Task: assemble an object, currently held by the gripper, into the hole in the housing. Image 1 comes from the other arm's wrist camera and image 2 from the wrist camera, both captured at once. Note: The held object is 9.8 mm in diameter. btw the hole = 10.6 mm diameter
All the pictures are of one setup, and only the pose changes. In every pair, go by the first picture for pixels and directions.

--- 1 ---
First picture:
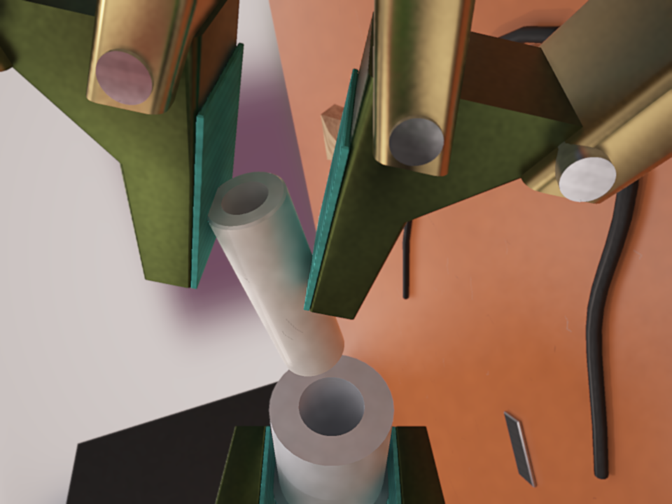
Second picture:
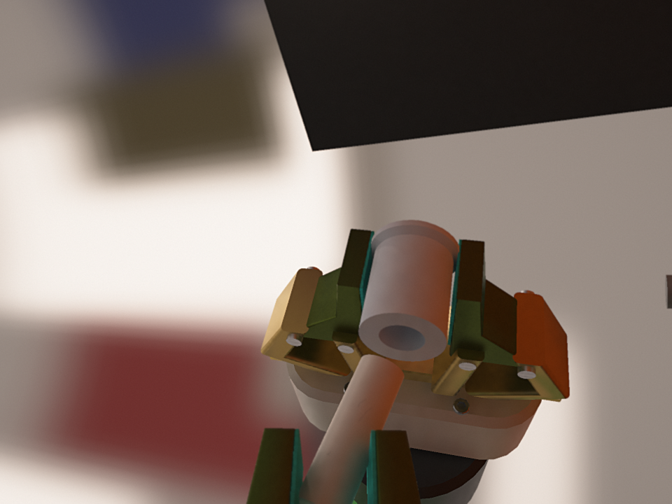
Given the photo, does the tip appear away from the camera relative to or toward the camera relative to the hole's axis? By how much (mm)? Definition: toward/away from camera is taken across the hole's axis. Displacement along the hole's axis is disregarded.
Away, 3.9 mm

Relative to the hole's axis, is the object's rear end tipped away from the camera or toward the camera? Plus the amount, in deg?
Toward, 2°

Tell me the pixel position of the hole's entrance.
(331,405)

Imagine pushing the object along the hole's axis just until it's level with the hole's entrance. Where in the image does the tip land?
(314,384)

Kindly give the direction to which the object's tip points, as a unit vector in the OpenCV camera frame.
[0.22, 0.68, 0.70]

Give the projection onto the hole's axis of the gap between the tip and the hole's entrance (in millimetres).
10.2 mm

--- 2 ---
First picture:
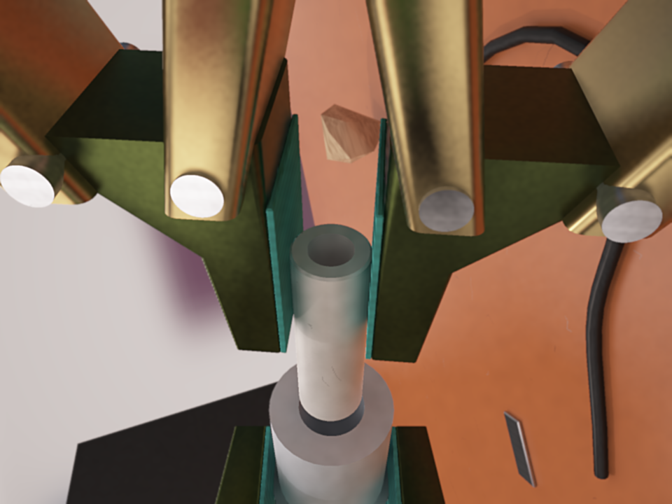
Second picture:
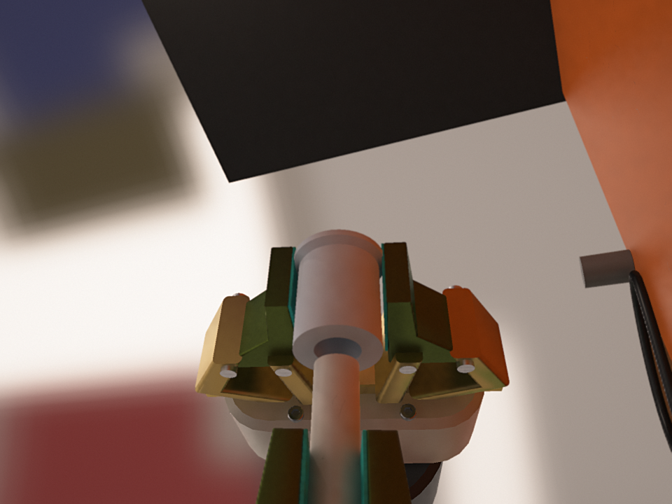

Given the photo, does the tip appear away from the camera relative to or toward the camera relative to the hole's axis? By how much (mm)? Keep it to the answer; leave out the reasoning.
Away, 0.1 mm

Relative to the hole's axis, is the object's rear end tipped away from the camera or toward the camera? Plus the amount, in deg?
0°

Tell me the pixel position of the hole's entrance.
(331,405)

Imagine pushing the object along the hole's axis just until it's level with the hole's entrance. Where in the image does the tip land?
(330,405)

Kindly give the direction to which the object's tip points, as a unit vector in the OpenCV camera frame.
[-0.01, 0.72, 0.69]

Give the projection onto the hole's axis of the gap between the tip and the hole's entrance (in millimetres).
3.8 mm

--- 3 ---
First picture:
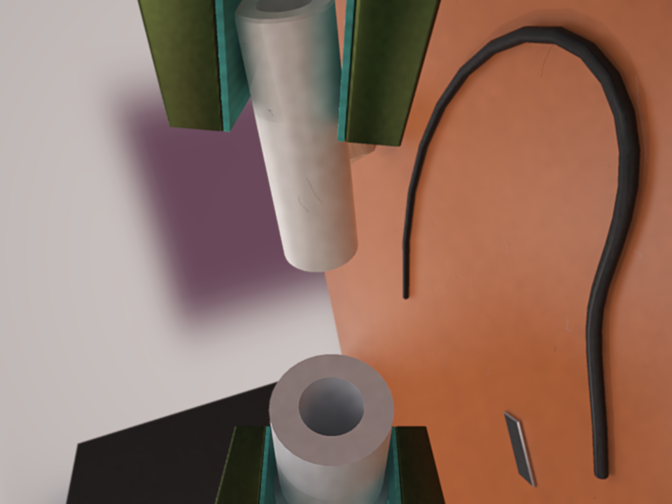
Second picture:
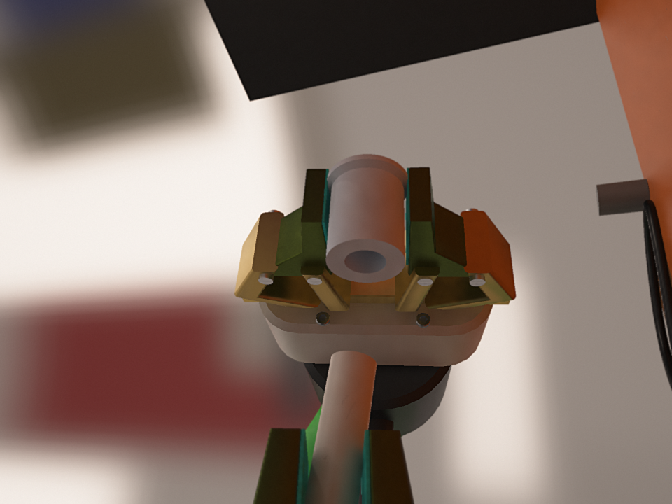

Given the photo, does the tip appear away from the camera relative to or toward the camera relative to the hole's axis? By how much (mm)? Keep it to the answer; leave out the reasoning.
Away, 6.1 mm

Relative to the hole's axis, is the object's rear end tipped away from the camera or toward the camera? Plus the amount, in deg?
Away, 3°

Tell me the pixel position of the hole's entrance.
(331,405)

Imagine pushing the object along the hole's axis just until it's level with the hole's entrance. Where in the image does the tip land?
(323,372)

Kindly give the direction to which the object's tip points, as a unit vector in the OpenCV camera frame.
[0.10, 0.75, 0.66]

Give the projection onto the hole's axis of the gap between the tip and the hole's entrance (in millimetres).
29.3 mm

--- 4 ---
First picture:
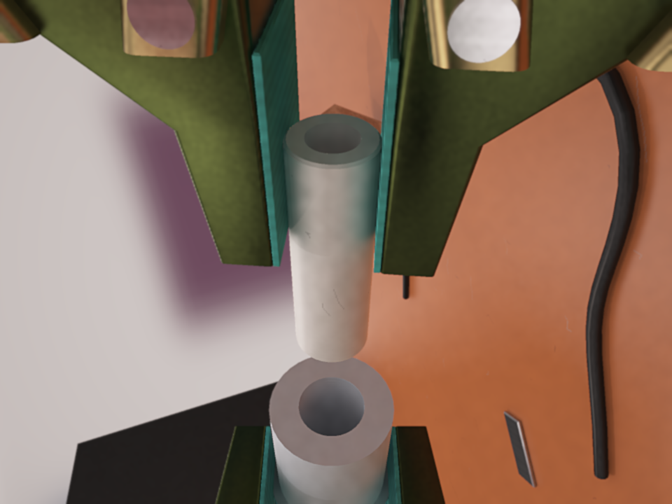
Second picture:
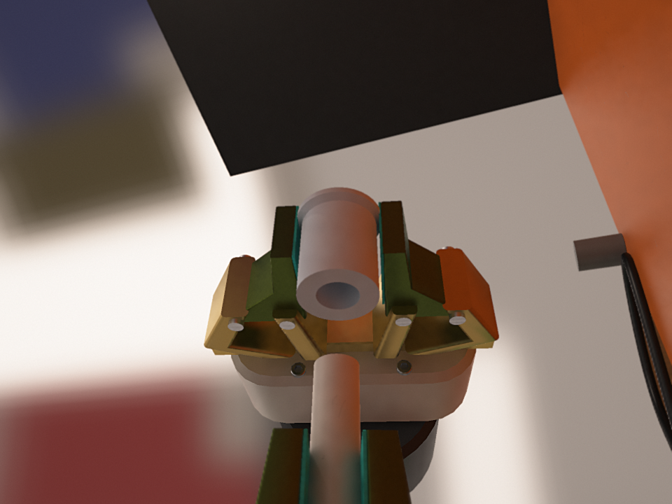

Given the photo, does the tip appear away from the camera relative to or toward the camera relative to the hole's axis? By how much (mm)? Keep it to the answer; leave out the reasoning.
0.0 mm

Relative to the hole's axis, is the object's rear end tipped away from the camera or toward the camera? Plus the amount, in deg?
0°

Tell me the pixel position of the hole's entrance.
(331,405)

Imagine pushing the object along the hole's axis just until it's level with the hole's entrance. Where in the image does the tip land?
(331,405)

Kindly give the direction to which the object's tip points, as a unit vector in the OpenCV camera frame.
[-0.01, 0.72, 0.69]

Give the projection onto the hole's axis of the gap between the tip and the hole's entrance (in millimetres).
19.0 mm
